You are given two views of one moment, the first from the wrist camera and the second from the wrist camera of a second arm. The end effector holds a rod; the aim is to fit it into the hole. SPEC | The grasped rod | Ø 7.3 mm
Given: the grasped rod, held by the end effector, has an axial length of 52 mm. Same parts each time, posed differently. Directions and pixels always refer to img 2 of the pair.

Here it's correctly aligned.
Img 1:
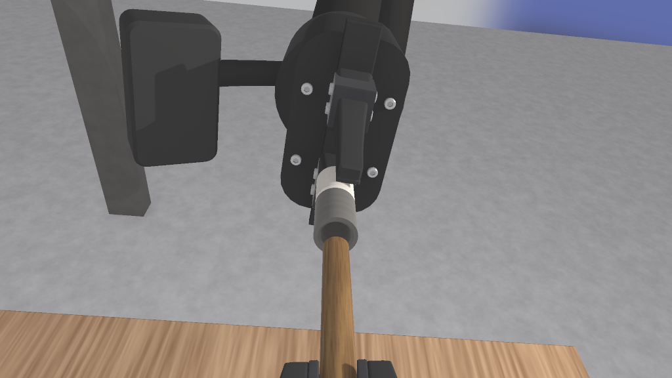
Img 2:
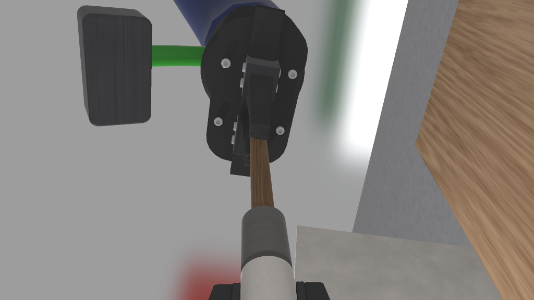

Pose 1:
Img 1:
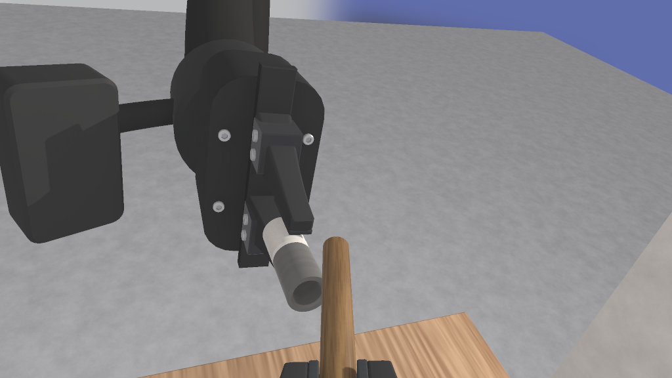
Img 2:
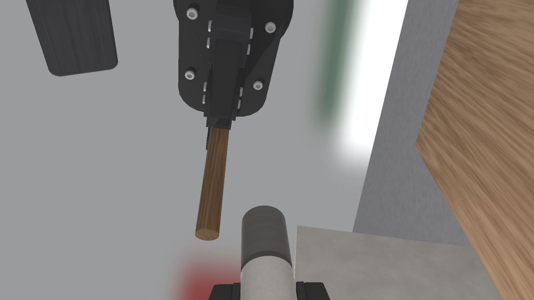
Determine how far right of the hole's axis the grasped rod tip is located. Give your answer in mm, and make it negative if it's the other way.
-17
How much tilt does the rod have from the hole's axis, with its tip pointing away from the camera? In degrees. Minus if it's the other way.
19
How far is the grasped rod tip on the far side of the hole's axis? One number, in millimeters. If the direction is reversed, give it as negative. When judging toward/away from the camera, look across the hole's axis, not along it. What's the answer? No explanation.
6
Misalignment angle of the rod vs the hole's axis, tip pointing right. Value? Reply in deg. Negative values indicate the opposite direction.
-1
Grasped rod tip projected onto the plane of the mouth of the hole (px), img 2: (206, 238)
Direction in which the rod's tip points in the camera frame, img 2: [0.01, 0.73, -0.68]
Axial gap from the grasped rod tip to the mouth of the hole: 2 mm

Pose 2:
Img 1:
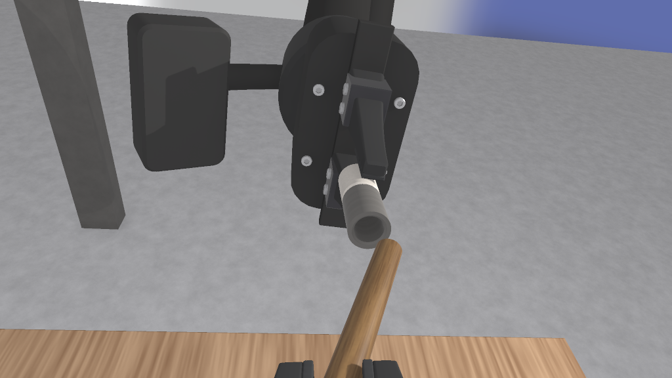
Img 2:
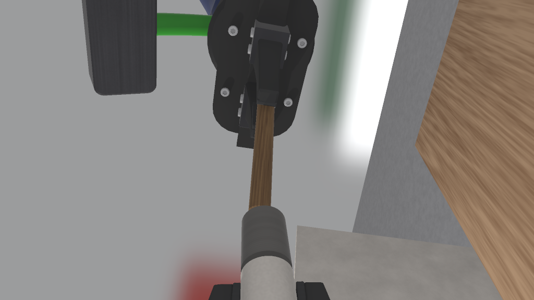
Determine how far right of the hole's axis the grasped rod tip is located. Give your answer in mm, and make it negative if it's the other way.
-1
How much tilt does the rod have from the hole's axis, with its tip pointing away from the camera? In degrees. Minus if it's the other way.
21
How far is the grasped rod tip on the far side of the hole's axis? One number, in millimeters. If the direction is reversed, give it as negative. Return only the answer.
4
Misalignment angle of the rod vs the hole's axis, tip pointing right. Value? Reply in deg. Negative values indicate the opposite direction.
-6
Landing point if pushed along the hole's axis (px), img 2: (260, 233)
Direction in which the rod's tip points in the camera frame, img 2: [-0.04, 0.76, -0.65]
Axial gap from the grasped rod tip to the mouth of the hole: 11 mm

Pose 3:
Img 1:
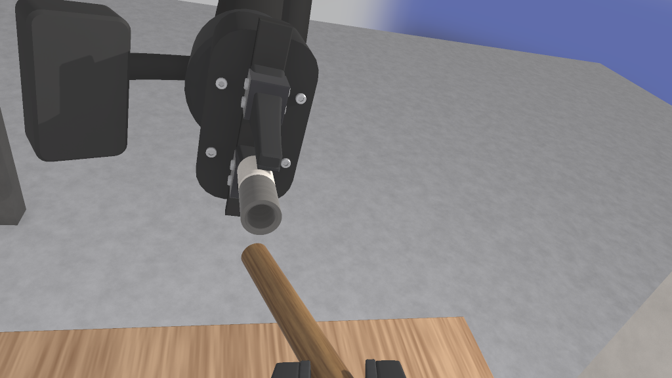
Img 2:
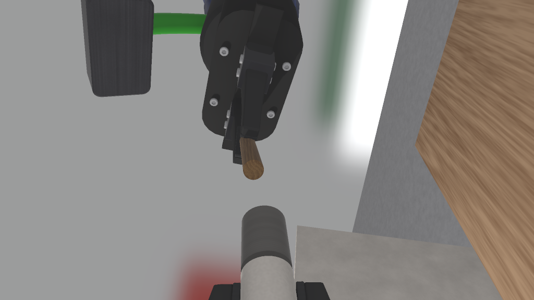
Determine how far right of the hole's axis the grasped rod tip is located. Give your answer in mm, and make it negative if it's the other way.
-2
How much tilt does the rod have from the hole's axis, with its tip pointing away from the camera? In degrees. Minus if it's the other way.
-16
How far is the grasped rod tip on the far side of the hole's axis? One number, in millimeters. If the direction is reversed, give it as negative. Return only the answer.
-4
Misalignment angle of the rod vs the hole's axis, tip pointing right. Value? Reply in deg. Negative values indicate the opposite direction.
3
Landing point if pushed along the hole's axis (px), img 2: (254, 212)
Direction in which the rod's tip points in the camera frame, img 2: [0.10, 0.22, -0.97]
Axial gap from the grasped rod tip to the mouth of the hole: 24 mm
